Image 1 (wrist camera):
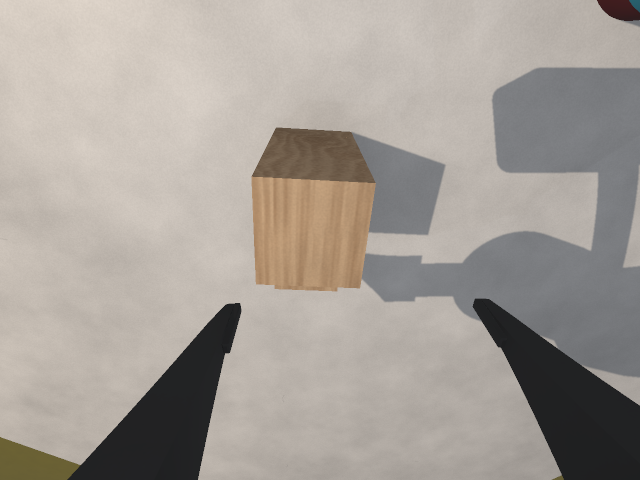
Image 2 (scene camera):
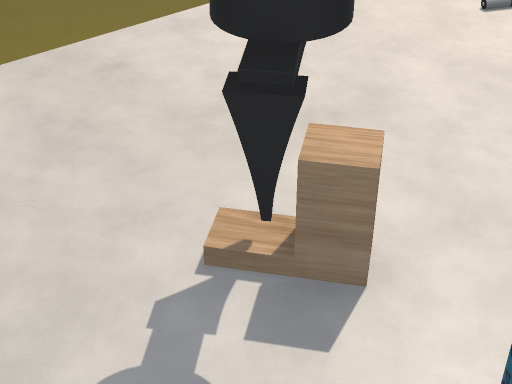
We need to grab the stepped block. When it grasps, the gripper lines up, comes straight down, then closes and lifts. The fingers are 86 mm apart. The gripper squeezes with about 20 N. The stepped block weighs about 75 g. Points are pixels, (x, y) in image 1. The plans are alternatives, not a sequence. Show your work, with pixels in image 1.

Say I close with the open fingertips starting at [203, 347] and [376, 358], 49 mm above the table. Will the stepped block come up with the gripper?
Way in: clear.
Between the pads: nothing. They close 57 mm to the side of it.
Answer: No.

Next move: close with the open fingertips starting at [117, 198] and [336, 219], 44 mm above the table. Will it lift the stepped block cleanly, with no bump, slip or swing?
Way in: a finger hits the stepped block at [347, 253].
Answer: No
